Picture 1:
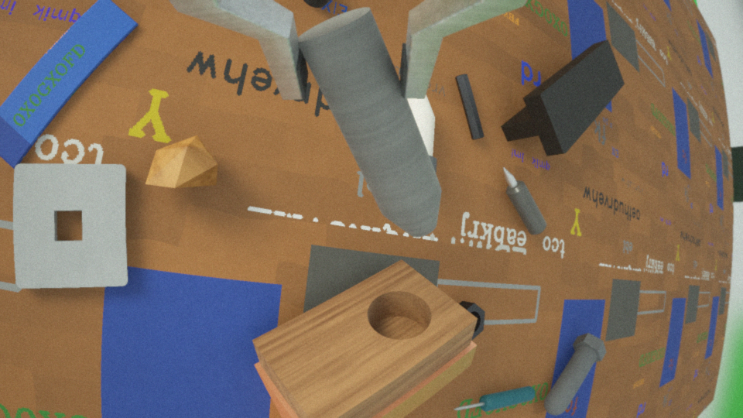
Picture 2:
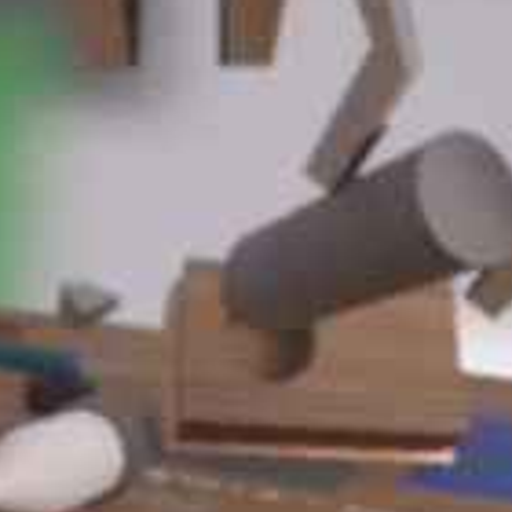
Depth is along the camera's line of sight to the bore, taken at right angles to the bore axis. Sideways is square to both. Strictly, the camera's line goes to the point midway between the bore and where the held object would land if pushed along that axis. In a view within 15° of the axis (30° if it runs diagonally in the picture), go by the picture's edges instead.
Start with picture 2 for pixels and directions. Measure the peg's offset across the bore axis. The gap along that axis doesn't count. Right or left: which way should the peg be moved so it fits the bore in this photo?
right
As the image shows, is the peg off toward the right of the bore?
No
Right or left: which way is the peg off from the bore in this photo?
It's off to the left.
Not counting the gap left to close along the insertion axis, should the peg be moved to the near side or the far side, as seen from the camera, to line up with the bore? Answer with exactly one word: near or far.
far
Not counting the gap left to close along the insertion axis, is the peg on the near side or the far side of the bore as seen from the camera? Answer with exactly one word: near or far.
near
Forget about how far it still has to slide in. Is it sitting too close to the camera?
Yes
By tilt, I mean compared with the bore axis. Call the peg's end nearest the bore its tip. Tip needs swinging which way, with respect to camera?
Toward the camera.
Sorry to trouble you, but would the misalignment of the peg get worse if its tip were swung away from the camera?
Yes
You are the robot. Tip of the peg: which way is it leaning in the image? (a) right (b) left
b
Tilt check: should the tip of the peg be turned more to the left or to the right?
right
